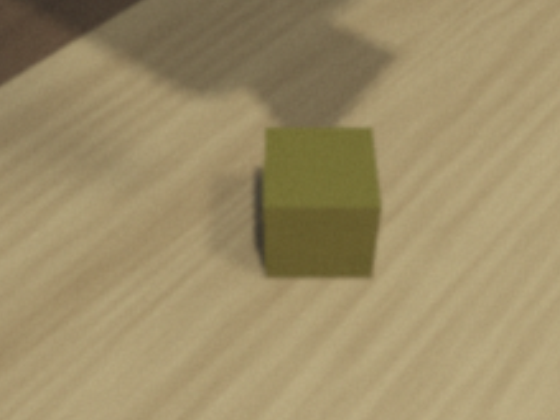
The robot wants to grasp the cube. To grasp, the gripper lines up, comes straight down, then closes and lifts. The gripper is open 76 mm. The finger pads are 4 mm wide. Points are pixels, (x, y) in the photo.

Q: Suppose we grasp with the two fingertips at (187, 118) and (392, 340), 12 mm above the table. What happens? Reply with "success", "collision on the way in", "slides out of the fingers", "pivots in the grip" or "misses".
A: slides out of the fingers
